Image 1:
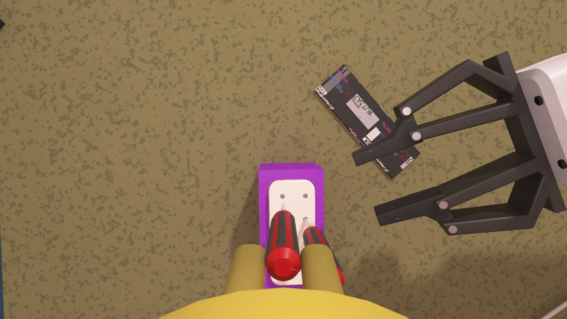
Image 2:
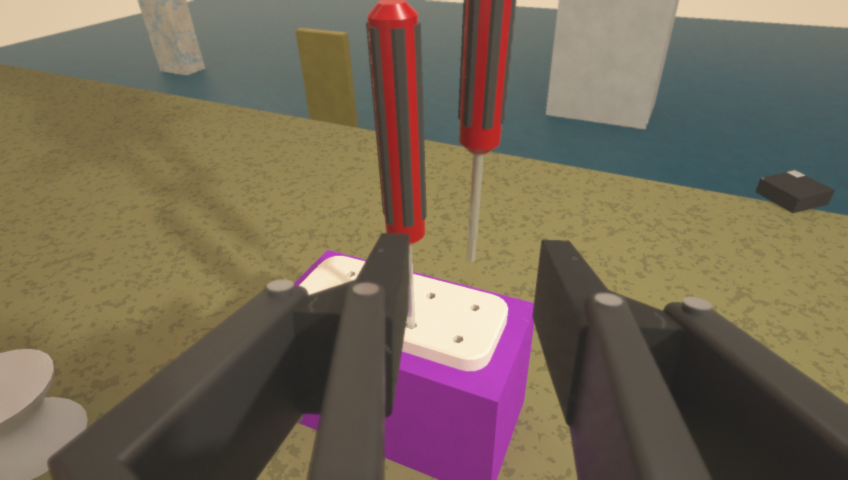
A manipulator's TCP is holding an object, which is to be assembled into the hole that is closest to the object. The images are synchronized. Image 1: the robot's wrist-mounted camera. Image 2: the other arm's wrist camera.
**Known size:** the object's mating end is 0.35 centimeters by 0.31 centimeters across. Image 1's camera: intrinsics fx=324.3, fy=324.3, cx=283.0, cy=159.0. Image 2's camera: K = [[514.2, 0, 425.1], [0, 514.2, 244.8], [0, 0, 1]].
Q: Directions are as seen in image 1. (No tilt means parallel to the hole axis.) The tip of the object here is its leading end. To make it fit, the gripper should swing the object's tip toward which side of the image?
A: Left
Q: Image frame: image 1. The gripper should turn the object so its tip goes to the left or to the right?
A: So the tip goes to the left.
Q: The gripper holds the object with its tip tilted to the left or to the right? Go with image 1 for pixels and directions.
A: The tip is tilted to the right.
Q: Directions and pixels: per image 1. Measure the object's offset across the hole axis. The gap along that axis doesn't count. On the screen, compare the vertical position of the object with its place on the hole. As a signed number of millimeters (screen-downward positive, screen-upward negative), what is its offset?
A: +2.2 mm
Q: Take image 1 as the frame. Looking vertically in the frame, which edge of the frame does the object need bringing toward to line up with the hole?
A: The top edge
